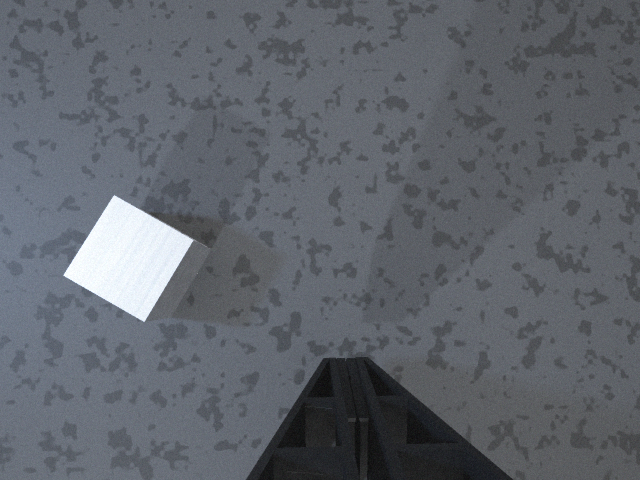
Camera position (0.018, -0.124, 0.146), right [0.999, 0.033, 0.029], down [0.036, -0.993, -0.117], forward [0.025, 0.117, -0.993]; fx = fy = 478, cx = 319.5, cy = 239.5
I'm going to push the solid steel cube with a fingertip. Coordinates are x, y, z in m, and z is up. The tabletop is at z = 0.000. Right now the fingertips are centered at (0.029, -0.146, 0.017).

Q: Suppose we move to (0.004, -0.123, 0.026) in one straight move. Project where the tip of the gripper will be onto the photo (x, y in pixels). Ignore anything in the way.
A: (249, 292)

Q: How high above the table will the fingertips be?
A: 0.026 m

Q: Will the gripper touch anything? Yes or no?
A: No

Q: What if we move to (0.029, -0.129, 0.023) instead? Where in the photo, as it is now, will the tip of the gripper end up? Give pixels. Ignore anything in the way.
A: (349, 315)
